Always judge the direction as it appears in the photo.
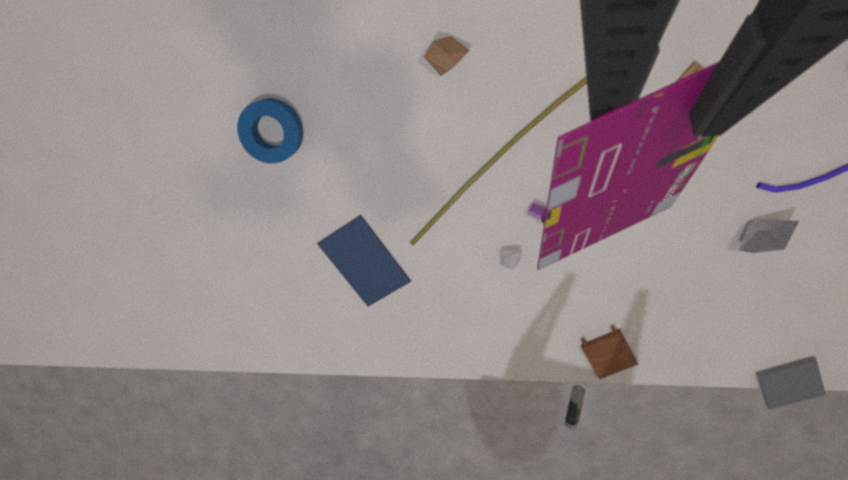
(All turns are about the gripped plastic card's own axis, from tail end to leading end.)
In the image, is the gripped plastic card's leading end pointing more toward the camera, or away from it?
away

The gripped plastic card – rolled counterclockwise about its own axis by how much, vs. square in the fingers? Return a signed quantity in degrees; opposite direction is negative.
23.9
